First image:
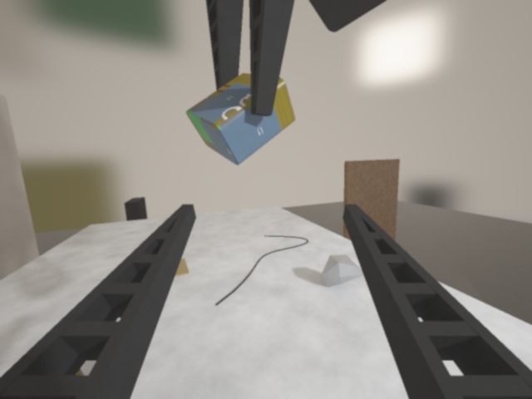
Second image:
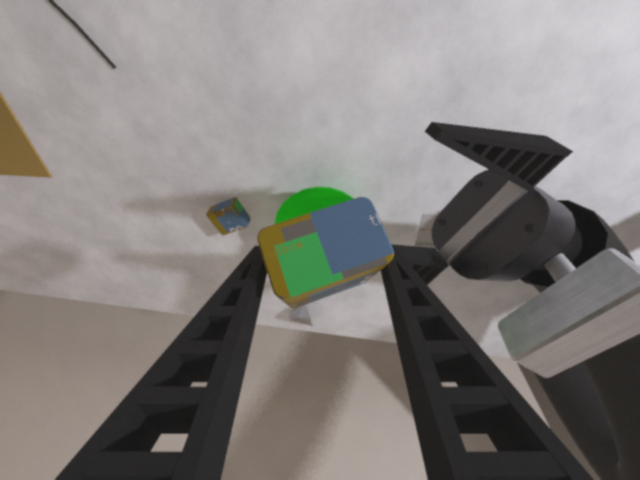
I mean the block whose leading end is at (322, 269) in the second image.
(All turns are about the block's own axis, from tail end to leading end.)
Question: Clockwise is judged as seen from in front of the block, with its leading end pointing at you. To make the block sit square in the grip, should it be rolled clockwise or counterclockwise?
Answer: Counterclockwise
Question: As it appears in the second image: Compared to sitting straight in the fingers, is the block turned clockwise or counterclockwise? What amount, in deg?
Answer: Counterclockwise, 19.8°
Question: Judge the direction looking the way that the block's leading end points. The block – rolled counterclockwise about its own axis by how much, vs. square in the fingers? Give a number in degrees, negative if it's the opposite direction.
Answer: 19.8
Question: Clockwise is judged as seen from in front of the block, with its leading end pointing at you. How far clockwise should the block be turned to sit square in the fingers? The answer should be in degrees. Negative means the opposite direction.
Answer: -19.8
